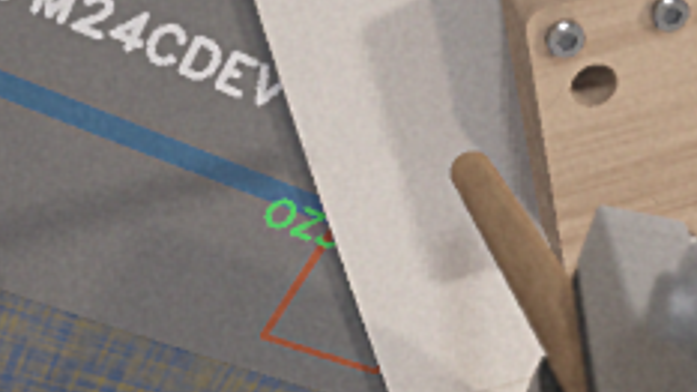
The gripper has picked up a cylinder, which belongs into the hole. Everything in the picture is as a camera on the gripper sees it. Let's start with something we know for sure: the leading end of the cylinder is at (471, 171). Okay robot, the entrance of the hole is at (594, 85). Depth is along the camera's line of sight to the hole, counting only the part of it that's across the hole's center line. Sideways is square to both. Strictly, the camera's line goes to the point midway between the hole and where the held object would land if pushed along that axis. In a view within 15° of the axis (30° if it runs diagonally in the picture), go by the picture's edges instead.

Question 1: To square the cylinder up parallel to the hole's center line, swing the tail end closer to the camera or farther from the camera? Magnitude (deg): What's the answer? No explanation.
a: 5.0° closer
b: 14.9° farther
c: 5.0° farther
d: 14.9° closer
b
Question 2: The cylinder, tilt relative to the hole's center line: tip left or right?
Left
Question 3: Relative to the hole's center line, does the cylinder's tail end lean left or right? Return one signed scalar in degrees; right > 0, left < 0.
5.9
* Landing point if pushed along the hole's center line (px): (466, 159)
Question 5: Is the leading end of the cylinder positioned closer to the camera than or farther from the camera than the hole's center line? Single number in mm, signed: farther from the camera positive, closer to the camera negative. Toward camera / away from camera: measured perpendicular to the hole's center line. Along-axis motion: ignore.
2
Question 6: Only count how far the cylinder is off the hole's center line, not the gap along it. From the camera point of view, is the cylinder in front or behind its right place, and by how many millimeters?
Behind, 2 mm
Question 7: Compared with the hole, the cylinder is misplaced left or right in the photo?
Left
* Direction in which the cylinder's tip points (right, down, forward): [-0.21, -0.36, 0.91]
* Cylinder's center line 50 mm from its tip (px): (559, 316)
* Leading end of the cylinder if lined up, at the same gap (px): (600, 96)
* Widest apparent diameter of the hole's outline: 50 px
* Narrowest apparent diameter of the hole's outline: 40 px
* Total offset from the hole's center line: 23 mm
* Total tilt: 16.0°
